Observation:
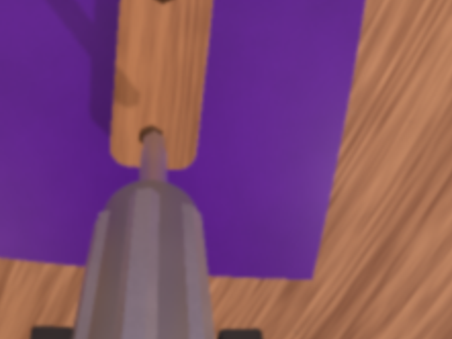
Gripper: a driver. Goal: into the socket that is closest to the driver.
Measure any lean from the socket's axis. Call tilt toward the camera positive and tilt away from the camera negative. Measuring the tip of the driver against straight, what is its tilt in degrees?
-7°
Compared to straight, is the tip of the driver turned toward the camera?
No
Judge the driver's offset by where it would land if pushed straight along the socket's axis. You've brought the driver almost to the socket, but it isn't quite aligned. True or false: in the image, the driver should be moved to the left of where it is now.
True
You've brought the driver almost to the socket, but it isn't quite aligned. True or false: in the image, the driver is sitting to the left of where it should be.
False
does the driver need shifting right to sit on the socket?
no
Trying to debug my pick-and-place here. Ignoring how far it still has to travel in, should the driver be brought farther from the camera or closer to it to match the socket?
Farther
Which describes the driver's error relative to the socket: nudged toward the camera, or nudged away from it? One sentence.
It's nudged toward the camera.
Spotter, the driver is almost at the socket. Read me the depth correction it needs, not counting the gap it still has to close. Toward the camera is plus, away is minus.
-3.6 mm
